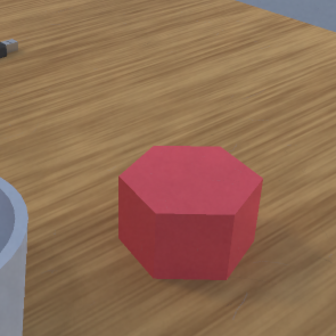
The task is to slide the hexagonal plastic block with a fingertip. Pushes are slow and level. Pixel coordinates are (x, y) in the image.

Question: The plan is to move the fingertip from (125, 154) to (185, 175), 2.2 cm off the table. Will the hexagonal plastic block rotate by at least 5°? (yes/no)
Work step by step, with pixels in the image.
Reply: In the image, it goes mostly right.
The center of mass is at (188, 209). Projected to the push's height, it's at (189, 200).
The push's line passes above the center of mass.
Pushing right, above the center of mass, turns it clockwise.
Answer: yes
